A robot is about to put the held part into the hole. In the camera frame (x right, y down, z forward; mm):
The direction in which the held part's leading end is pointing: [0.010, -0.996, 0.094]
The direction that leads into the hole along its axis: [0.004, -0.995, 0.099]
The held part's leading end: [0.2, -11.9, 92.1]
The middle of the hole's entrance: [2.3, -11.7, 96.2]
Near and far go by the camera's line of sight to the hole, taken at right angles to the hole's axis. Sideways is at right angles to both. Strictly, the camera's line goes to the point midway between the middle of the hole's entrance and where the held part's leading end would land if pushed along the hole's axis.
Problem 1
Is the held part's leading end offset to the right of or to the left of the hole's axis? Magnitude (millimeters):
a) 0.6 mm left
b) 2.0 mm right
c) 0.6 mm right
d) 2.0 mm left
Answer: d
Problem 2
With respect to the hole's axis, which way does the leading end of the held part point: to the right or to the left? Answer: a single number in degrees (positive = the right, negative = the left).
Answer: 0
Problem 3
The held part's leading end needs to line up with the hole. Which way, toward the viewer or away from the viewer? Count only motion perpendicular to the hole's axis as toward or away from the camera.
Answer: away
